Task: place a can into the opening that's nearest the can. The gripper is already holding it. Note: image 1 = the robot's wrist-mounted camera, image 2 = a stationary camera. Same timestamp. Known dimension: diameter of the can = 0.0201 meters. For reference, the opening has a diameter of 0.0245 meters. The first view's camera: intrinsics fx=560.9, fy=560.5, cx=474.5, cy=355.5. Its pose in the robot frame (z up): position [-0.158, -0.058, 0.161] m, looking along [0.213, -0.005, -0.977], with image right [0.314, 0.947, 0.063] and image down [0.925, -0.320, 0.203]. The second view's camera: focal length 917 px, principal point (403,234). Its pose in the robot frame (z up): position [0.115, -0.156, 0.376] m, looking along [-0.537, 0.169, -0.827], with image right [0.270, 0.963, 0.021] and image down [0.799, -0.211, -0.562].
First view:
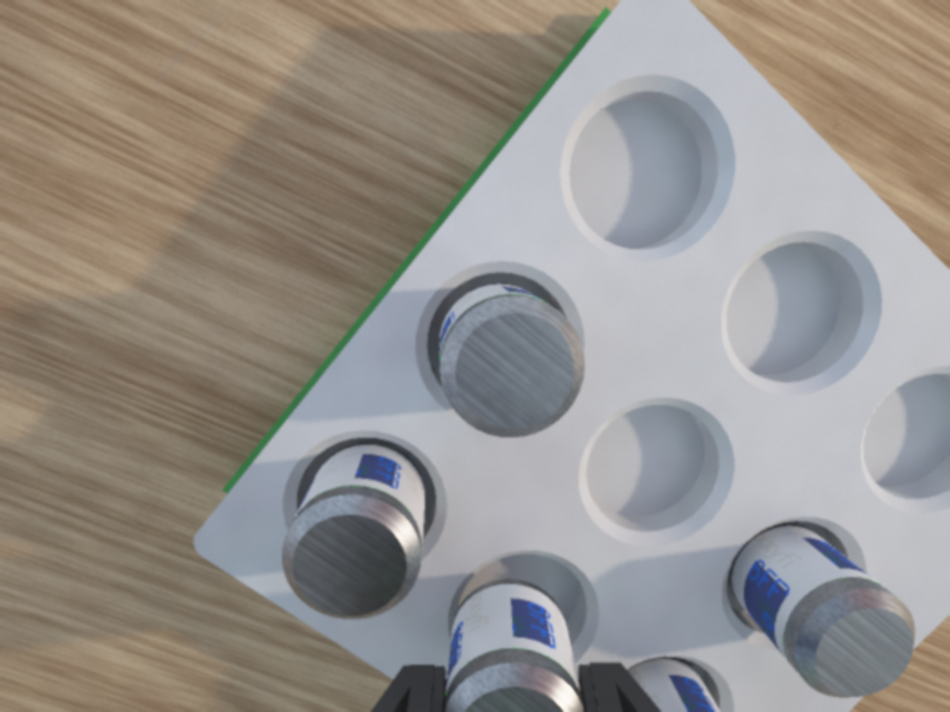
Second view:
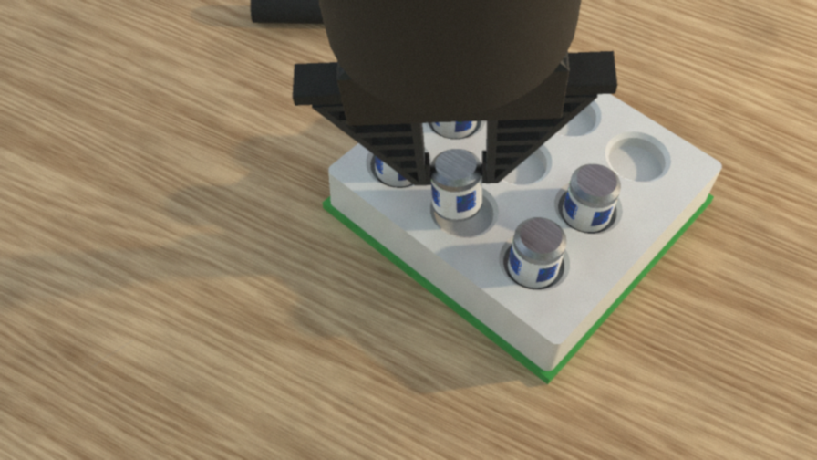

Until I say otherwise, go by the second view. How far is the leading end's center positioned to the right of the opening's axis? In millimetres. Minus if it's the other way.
-3.1
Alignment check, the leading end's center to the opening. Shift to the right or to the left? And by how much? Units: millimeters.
3.1 mm right
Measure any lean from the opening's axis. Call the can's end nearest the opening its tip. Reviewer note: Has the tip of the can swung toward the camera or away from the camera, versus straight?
The tip has swung 3.0° toward the camera.
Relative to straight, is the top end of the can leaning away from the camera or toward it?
It leans 3.0 degrees away from the camera.
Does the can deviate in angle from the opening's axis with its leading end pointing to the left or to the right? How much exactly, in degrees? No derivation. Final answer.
5.5° right
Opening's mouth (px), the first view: (524,619)
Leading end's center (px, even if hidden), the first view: (508,624)
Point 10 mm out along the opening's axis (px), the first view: (533,658)
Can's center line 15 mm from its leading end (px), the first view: (512,684)
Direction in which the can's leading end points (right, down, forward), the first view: [0.03, -0.14, 0.99]
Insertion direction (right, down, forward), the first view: [-0.06, -0.20, 0.98]
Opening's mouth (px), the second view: (464,209)
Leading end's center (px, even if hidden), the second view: (457,205)
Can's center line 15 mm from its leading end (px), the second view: (456,181)
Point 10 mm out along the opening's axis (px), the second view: (466,195)
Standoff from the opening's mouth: 1.9 mm
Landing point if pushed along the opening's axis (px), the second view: (456,208)
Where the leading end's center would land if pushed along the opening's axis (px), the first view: (507,617)
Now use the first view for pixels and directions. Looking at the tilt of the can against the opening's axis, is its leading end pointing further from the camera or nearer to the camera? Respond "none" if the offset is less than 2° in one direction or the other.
Further
